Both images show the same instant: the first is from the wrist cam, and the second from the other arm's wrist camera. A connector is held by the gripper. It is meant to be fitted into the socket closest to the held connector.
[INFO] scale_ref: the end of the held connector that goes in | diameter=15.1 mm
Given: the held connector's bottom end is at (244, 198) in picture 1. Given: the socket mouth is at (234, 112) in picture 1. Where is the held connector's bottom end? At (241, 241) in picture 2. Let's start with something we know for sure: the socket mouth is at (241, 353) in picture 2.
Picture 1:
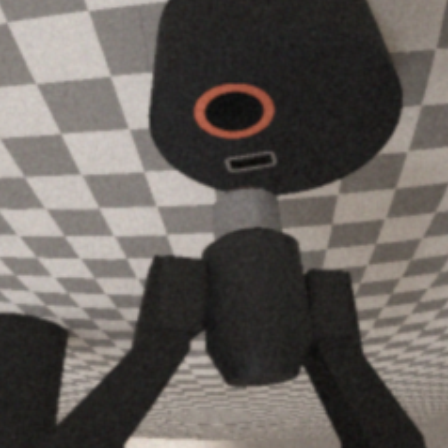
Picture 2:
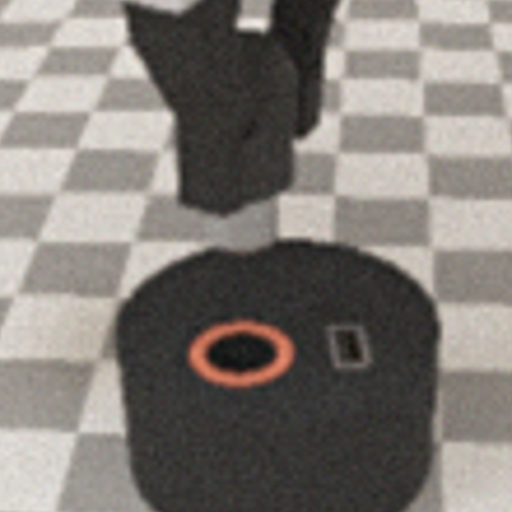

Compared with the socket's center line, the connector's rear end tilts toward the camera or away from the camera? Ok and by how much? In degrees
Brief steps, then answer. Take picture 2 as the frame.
Tip at (241, 241)
30 mm back along its center line: (240, 99)
If it were straight, that would be at (236, 103)
The difference has a component of 4.2 px away from the camera
At about 2.3 px/mm, that's 4.2 / 2.3 = 1.8 mm
Its rear end leans asin(1.8 / 30) = 3° that way, so its tip points toward the camera
Final answer: Away, 3°
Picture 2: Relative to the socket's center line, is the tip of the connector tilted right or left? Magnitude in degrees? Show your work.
Tip at (241, 241)
30 mm back along its center line: (240, 99)
If it were straight, that would be at (236, 103)
The difference has a component of 4.0 px right
At about 5.37 px/mm, that's 4.0 / 5.37 = 0.7 mm
Its rear end leans asin(0.7 / 30) = 1° that way, so its tip points left
Final answer: Left, 1°
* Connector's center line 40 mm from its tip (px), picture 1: (261, 370)
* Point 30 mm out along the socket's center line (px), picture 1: (238, 210)
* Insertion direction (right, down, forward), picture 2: [0.00, 0.82, 0.58]
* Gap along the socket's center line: 26.3 mm
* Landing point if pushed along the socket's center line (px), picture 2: (245, 349)
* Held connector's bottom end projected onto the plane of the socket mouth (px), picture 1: (239, 114)
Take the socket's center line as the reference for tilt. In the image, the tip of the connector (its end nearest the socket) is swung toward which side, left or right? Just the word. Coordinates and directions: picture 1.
left
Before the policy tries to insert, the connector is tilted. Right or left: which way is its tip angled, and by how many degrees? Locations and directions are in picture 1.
Left, 4 degrees
